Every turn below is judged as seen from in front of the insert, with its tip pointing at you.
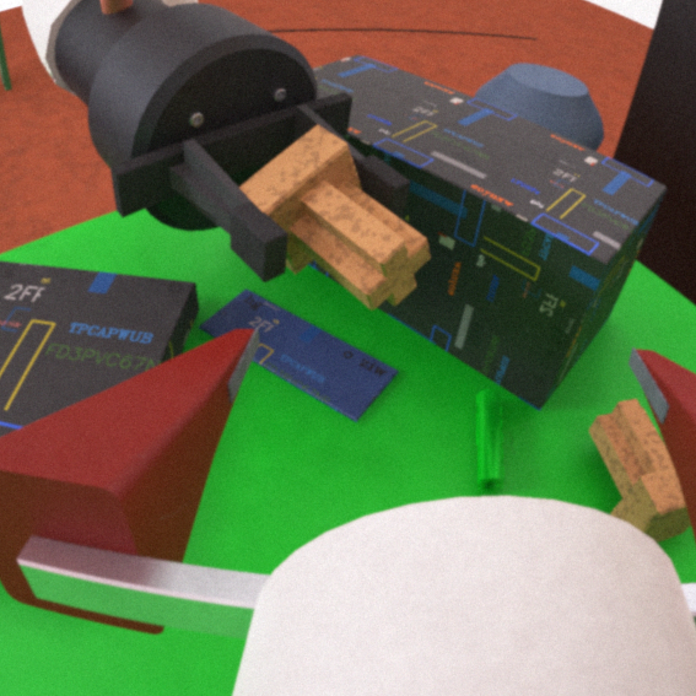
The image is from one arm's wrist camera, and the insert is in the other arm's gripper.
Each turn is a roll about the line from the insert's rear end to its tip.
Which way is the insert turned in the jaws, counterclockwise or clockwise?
counterclockwise
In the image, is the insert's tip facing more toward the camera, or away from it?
toward
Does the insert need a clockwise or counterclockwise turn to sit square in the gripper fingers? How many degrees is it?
clockwise, 24.3°
